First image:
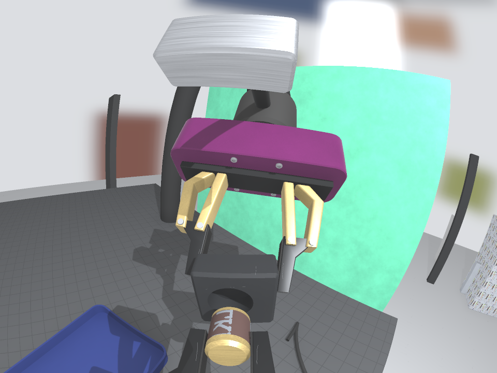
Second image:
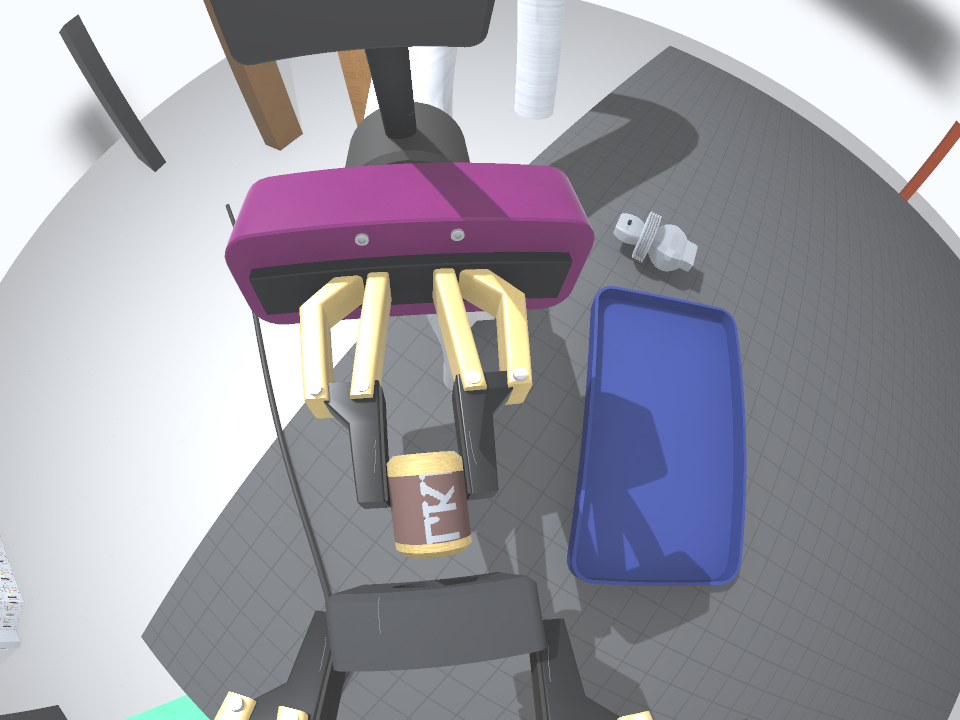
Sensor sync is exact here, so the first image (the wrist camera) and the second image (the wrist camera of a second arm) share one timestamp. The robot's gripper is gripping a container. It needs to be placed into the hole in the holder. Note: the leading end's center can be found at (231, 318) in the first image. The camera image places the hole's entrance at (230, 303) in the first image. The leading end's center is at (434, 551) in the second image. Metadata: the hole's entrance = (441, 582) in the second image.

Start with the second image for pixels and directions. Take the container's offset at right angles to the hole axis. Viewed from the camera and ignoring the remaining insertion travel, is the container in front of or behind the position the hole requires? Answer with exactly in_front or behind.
behind
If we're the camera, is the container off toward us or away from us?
away from us
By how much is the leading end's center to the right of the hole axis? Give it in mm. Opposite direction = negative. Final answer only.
-0.9
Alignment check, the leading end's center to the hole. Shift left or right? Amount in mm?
0.9 mm right
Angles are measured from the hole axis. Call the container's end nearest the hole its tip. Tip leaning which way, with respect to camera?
Away from the camera.
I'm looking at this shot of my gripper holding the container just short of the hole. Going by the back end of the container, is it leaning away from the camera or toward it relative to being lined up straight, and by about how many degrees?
Toward the camera, 13°
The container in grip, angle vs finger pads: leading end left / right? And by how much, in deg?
0°
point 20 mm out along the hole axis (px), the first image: (228, 329)
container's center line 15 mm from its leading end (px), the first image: (229, 336)
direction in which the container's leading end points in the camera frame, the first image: [0.00, -0.12, 0.99]
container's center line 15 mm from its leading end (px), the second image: (428, 502)
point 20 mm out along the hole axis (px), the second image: (433, 516)
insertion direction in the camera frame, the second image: [0.14, 0.87, -0.47]
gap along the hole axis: 9.6 mm
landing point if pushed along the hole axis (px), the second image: (438, 582)
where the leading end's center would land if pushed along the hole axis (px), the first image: (231, 306)
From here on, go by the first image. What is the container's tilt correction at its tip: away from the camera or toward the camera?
The tip needs 13° toward the camera.
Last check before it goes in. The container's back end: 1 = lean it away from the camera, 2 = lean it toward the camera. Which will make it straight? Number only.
1
